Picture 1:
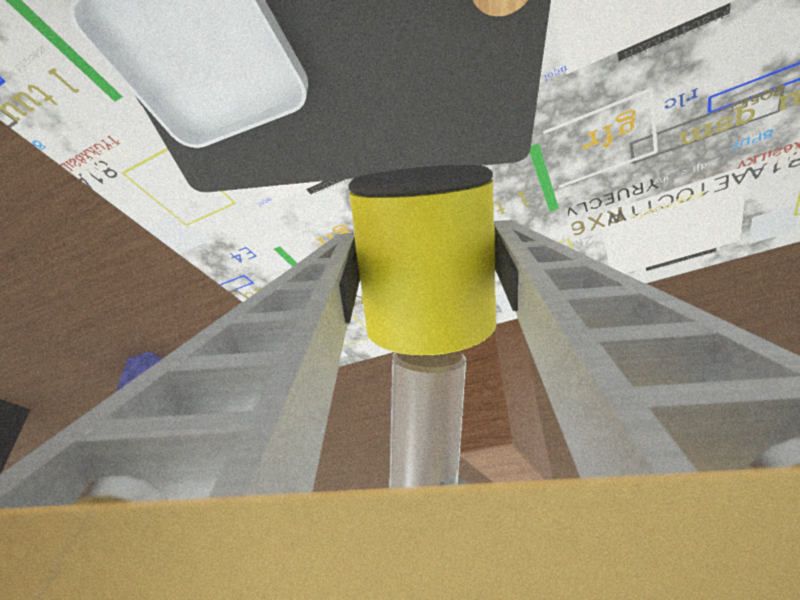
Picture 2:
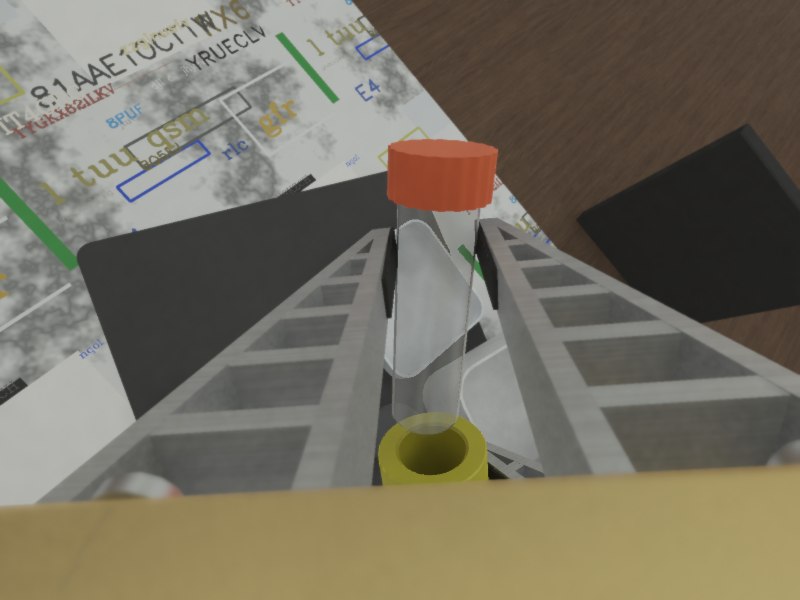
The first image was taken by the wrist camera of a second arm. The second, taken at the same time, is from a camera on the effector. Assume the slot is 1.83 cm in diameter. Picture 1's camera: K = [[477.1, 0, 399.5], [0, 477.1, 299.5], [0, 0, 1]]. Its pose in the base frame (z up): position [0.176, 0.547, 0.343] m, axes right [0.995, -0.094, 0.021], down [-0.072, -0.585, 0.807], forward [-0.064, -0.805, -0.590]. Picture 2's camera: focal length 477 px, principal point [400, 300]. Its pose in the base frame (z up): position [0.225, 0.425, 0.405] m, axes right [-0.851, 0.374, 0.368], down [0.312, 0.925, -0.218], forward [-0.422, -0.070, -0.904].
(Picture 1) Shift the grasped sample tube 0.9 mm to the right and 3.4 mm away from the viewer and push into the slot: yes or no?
No. That move goes the wrong way. Swing the grasped sample tube's back end 6° to the right and 5° away from the viewer, pivoting on its leading end. Move the grasped sample tube 0.9 mm to the right and 3.4 mm toward the viewer. Then guide it straight in.
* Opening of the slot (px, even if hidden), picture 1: [430, 326]
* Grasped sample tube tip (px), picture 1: [429, 353]
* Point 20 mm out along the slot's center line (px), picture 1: [436, 401]
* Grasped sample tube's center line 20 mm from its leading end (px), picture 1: [425, 427]
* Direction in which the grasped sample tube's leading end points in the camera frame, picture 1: [0.02, -0.96, -0.27]
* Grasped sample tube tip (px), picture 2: [424, 413]
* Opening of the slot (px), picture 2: [431, 446]
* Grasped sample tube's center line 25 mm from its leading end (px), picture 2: [430, 333]
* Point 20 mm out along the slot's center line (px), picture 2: [425, 386]
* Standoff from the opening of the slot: 8.7 mm
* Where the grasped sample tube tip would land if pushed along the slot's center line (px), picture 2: [427, 438]
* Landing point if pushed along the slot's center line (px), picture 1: [426, 320]
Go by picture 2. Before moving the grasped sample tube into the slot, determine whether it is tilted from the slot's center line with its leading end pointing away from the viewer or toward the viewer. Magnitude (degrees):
1° away
